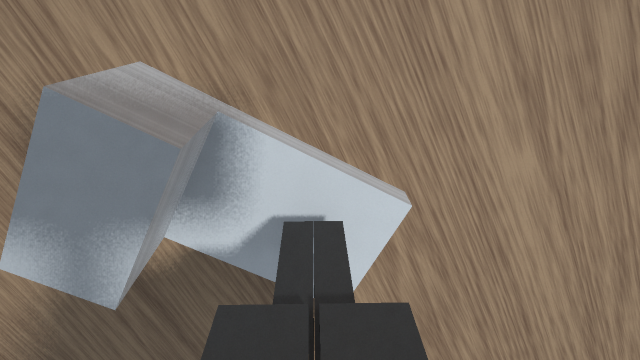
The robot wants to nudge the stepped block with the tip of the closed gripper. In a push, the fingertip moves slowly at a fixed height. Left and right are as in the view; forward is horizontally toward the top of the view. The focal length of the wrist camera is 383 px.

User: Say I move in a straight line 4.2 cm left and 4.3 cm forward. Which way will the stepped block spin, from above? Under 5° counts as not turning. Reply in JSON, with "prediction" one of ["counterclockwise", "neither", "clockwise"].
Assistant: {"prediction": "counterclockwise"}

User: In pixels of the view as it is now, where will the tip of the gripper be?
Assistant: (158, 119)

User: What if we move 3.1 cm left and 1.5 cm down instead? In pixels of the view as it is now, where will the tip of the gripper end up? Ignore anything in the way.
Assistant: (226, 229)

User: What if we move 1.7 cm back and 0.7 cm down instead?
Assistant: (314, 281)

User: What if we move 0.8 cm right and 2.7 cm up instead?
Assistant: (344, 309)
